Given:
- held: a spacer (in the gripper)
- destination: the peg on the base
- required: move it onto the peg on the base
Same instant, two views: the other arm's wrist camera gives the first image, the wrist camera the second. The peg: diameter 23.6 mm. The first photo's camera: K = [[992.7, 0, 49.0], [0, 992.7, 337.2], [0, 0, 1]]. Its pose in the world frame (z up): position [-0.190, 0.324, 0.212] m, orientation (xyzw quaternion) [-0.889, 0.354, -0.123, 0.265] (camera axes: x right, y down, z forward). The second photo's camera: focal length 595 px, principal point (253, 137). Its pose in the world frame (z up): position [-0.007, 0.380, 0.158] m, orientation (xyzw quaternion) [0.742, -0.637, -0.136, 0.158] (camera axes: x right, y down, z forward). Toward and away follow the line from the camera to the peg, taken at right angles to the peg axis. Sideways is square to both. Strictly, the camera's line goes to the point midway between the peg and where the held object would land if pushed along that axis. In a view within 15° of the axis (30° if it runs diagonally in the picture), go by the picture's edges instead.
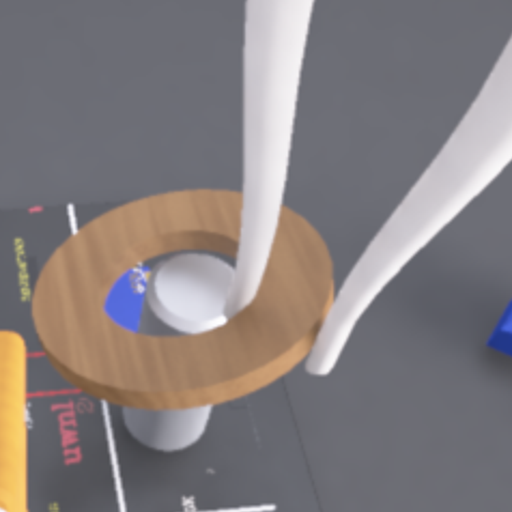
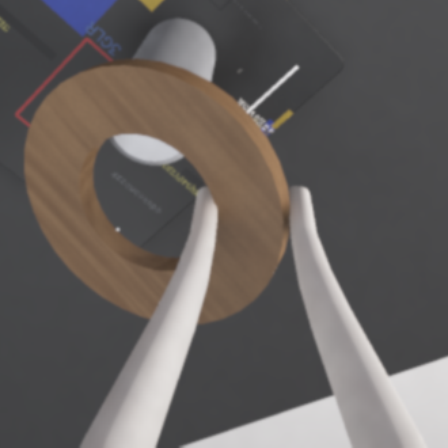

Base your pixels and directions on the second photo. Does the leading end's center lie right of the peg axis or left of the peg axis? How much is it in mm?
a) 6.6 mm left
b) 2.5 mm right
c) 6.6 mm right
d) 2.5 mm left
c
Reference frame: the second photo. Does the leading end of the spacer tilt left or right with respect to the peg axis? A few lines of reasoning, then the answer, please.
Leading end at (157, 193)
10 mm back along its center line: (135, 215)
If it were straight, that would be at (150, 216)
The difference has a component of 14.7 px left
At about 4.7 px/mm, that's 14.7 / 4.7 = 3.1 mm
Its tail end leans asin(3.1 / 10) = 18° that way, so its leading end points right
Final answer: Right
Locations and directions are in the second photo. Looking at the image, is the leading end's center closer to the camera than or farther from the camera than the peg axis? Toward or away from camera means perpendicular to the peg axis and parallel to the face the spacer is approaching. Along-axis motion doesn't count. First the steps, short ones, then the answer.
The second photo: leading end at (157, 193), peg at (151, 124)
The first photo: leading end at (181, 300), peg at (197, 287)
Let g be the gap along the axis, d the offset away from the second photo's camera, and s the offset to the right in the second photo
s ≈ 6.6 mm
In the second photo it looks 14.3 mm out along the axis: 0.42 g + 0.91 d - 0.05 s = 14.3
In the first photo it looks -3.6 mm out along the axis: 0.62 g - 0.59 d - 0.53 s = -3.6
Solving: g = 10.5 mm, d = 11.2 mm
Final answer: Farther
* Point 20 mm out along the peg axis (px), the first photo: (211, 231)
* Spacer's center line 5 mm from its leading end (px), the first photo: (177, 282)
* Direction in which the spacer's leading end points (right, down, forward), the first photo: [0.22, 0.71, 0.67]
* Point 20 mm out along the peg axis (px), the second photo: (135, 161)
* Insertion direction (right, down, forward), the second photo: [0.00, -0.41, 0.91]
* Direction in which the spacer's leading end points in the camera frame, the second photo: [0.33, -0.37, 0.87]
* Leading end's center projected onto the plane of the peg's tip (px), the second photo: (163, 172)
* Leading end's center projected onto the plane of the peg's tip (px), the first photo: (174, 327)
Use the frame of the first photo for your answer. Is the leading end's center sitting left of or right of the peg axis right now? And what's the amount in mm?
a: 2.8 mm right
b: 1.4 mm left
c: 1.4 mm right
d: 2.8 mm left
d
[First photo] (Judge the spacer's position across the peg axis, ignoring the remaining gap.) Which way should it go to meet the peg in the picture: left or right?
Right
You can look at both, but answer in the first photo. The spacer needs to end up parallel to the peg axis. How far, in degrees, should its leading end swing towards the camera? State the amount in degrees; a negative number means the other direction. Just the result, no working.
-8
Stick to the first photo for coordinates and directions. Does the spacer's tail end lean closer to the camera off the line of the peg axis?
No
